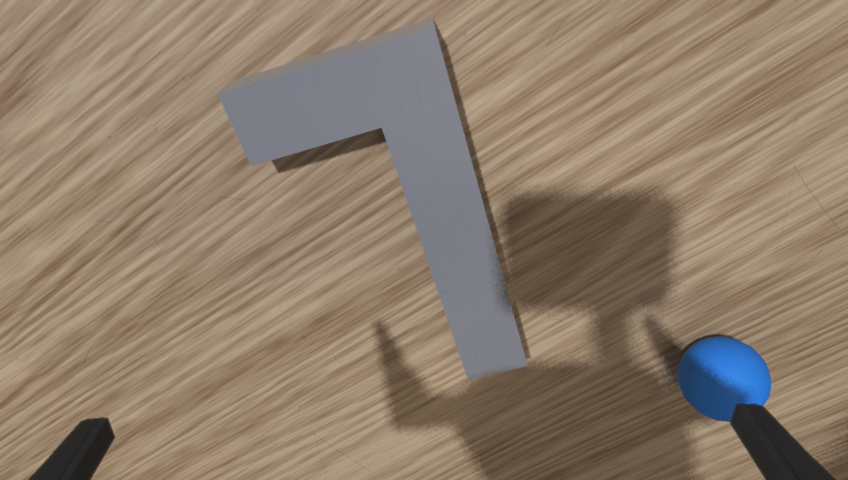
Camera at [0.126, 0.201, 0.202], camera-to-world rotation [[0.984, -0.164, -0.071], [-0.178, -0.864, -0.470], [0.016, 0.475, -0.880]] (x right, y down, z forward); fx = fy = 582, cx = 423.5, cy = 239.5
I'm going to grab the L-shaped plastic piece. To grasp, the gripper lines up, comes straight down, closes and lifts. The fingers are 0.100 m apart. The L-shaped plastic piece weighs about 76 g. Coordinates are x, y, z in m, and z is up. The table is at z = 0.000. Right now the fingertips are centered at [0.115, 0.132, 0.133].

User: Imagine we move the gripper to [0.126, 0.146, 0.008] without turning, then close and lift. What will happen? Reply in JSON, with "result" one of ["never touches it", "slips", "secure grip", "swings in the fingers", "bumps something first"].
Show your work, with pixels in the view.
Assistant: Open fingertips: [295, 112] and [590, 106]
Their height above the table: 0.008 m
Way in: a finger hits the L-shaped plastic piece at [287, 127].
Answer: {"result": "bumps something first"}

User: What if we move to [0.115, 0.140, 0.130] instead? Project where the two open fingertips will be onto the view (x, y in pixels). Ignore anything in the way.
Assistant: [102, 376] and [725, 363]

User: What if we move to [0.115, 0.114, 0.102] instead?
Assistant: [212, 378] and [659, 369]
